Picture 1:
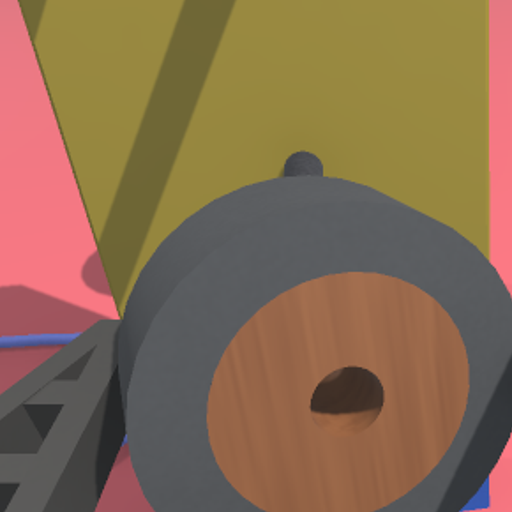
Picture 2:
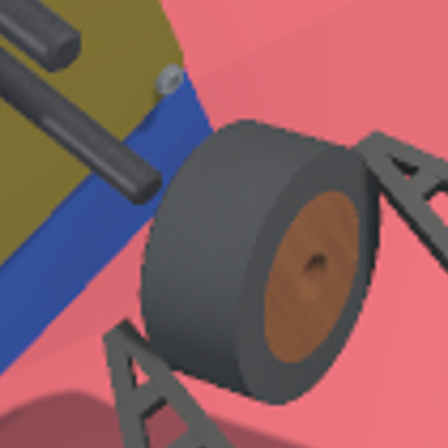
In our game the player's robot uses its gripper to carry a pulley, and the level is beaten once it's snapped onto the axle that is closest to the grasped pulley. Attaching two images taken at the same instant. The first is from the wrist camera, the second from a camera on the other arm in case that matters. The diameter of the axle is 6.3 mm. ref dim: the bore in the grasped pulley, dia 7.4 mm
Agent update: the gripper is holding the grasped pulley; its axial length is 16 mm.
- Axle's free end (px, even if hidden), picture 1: [302, 274]
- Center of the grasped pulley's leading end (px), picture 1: [305, 345]
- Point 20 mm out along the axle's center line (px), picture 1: [301, 370]
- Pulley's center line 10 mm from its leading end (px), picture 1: [329, 377]
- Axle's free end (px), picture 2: [150, 191]
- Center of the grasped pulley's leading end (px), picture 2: [218, 246]
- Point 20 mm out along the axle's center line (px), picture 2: [250, 270]
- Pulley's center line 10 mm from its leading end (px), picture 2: [276, 265]
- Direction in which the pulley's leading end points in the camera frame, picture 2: [-0.91, -0.29, 0.31]
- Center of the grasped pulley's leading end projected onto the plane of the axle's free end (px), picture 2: [154, 194]
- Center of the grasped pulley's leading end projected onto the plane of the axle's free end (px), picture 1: [305, 285]

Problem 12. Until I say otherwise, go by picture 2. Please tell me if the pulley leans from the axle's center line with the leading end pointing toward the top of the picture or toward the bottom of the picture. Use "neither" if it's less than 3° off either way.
Down

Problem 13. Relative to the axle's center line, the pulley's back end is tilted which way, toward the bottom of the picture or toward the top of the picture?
Up

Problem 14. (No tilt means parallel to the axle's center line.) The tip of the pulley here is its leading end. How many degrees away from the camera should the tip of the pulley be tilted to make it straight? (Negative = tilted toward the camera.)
-11°

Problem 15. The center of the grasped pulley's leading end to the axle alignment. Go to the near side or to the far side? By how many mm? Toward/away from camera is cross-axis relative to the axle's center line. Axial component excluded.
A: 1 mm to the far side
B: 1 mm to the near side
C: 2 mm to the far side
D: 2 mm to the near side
D

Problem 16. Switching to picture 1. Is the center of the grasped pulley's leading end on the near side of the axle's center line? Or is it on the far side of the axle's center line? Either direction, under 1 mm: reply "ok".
Far side

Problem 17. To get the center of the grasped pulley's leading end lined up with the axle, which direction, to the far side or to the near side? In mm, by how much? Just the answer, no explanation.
2 mm to the near side

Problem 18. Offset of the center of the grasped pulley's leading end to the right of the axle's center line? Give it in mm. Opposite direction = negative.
0
